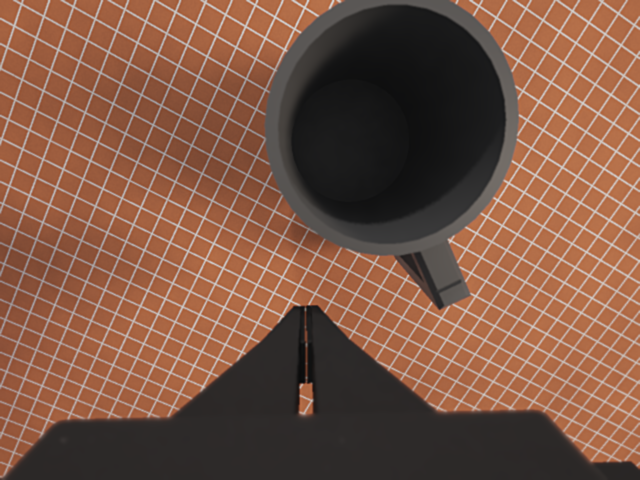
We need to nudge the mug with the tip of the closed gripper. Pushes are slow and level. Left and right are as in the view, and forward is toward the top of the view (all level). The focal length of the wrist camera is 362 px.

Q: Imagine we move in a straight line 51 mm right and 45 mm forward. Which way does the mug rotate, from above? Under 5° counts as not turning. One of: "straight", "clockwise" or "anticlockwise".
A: anticlockwise
